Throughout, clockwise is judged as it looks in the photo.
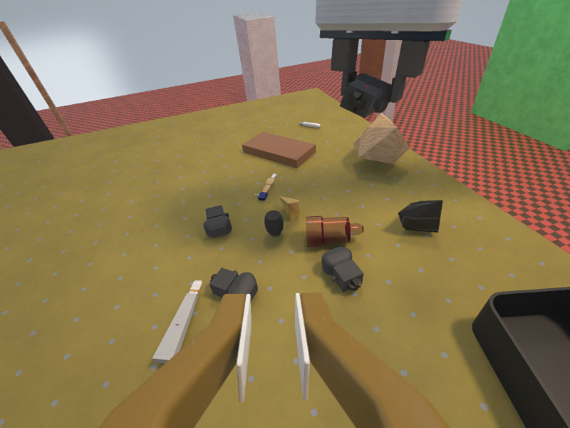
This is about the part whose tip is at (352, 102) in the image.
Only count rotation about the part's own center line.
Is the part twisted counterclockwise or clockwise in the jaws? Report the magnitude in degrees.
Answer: 16° clockwise

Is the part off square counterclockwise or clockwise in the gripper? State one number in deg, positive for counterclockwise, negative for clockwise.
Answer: -16
